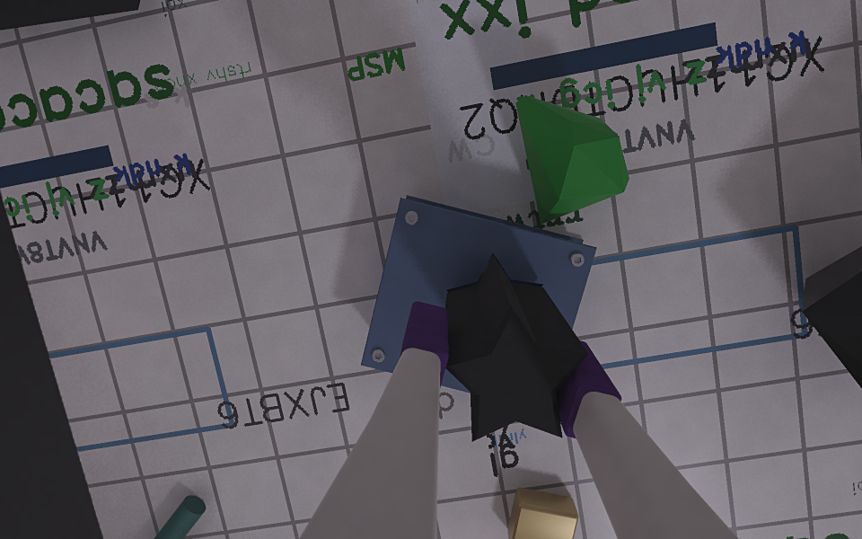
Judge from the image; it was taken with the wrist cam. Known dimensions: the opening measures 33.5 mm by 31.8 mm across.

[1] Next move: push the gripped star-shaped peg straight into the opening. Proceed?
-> Yes. It's lined up and straight, so guide it straight in.
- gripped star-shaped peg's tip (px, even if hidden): (495, 304)
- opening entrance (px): (495, 302)
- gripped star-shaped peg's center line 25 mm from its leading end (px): (500, 323)
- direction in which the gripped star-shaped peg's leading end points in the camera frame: [0.05, -0.17, 0.98]
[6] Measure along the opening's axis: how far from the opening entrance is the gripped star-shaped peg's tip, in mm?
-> Hard to tell from nearly end-on: about 0 to 17 mm. A side view would settle it.
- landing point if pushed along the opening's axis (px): (495, 303)
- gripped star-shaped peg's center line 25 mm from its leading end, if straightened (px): (500, 322)
